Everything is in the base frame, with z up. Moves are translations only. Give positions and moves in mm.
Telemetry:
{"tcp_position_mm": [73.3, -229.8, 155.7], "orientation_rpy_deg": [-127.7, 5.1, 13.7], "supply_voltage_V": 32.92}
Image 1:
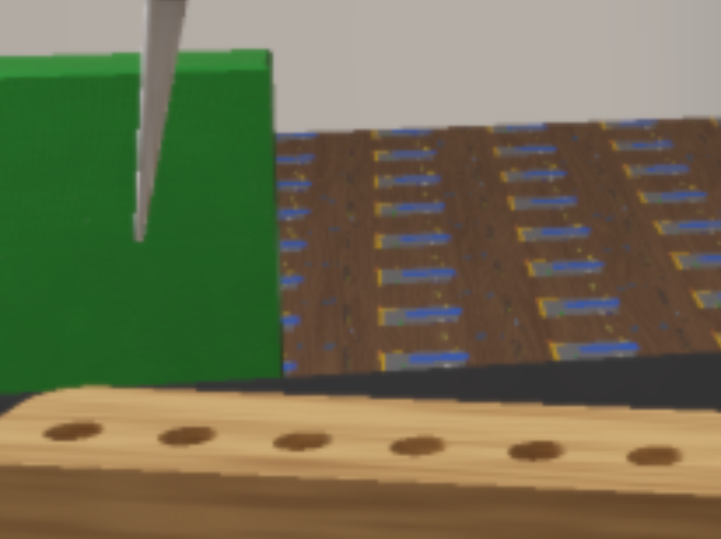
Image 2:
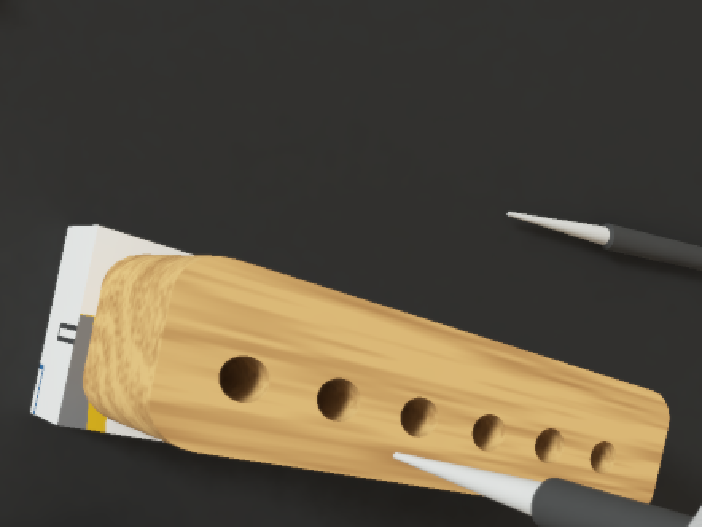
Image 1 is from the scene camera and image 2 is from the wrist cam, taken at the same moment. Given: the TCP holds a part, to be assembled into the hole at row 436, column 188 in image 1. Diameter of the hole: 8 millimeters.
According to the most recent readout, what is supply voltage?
32.92 V

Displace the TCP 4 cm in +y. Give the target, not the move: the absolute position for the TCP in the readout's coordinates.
[73.3, -189.8, 155.7]
